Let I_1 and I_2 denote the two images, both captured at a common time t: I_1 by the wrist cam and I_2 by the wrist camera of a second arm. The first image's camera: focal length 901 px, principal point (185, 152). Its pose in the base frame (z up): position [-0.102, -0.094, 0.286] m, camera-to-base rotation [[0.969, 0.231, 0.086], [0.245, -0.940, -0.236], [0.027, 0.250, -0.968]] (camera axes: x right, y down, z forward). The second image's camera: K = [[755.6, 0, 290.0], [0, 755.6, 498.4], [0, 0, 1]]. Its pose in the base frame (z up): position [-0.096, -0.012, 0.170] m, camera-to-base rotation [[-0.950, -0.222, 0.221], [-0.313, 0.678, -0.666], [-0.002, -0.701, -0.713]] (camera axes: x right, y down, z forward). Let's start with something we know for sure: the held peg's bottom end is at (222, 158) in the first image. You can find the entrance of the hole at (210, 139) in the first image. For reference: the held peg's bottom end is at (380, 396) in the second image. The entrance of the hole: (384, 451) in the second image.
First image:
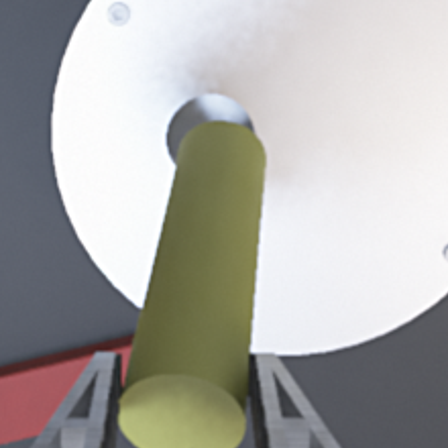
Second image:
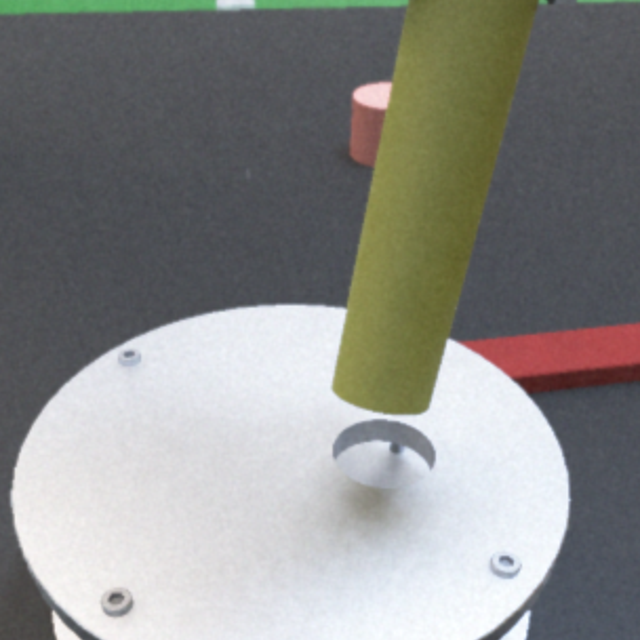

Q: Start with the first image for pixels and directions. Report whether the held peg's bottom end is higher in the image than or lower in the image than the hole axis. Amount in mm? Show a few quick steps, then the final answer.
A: Tip at (222, 158), hole at (210, 139)
Gap along the axis ≈ 15.7 mm
Pushed straight in, it lands at (218, 143)
Its miss has a component of 4.3 px down in the image
Scale that way ≈ 3.57 px/mm
Offset = 4.3 / 3.57 = 1.2 mm
Answer: 1.2 mm lower
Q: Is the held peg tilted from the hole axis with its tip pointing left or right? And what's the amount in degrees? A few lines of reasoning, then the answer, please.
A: Tip at (222, 158)
50 mm back along its center line: (201, 287)
If it were straight, that would be at (238, 222)
The difference has a component of 35.2 px left
At about 4.87 px/mm, that's 35.2 / 4.87 = 7.2 mm
Its rear end leans asin(7.2 / 50) = 8° that way, so its tip points right
Answer: 8° right
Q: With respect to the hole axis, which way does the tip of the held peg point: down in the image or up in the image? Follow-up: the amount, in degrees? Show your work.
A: Tip at (222, 158)
50 mm back along its center line: (201, 287)
If it were straight, that would be at (238, 222)
The difference has a component of 70.5 px down in the image
At about 4.58 px/mm, that's 70.5 / 4.58 = 15.4 mm
Its rear end leans asin(15.4 / 50) = 18° that way, so its tip points up in the image
Answer: 18° up
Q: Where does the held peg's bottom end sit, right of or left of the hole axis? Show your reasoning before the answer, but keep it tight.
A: Tip at (222, 158), hole at (210, 139)
Gap along the axis ≈ 15.7 mm
Pushed straight in, it lands at (218, 143)
Its miss has a component of 8.0 px right
Scale that way ≈ 3.68 px/mm
Offset = 8.0 / 3.68 = 2.2 mm
Answer: right
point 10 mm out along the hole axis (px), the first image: (212, 148)
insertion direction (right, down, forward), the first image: [-0.03, -0.25, 0.97]
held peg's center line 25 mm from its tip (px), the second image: (406, 285)
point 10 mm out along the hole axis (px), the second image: (387, 419)
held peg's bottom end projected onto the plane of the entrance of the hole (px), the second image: (374, 448)
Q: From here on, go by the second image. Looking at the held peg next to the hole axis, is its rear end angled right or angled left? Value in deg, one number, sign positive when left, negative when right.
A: -7
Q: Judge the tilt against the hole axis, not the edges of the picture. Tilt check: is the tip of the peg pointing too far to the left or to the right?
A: left
